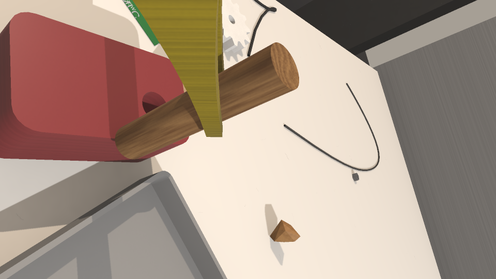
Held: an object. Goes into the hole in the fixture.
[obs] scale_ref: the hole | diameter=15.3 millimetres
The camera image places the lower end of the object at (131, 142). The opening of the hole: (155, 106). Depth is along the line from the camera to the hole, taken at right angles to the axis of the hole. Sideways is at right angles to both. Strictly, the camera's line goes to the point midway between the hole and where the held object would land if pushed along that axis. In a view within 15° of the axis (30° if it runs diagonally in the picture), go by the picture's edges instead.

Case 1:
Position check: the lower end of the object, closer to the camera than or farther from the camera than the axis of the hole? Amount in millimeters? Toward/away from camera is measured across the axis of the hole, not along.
26.6 mm closer
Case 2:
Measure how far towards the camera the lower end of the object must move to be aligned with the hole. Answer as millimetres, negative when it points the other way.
-26.6
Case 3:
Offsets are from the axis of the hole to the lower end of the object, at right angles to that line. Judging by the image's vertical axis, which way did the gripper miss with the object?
Down
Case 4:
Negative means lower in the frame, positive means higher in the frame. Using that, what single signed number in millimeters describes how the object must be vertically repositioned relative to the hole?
+9.2 mm
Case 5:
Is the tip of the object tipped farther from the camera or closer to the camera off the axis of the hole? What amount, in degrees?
0°
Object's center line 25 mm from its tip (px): (168, 123)
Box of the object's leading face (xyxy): [115, 125, 146, 159]
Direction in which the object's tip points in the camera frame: [-0.77, 0.29, 0.56]
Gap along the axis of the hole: 3.7 mm
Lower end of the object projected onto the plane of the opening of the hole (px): (126, 144)
